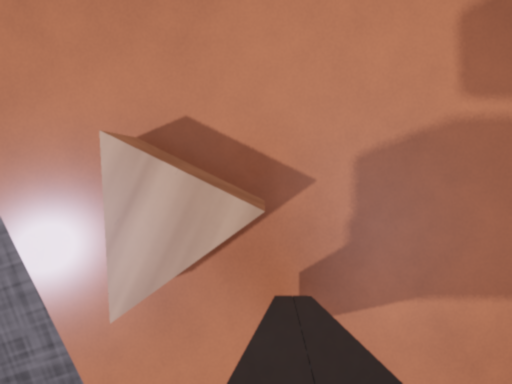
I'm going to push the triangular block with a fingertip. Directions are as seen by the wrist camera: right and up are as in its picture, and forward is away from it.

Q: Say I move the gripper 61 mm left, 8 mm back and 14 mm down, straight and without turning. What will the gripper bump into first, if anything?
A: Nothing
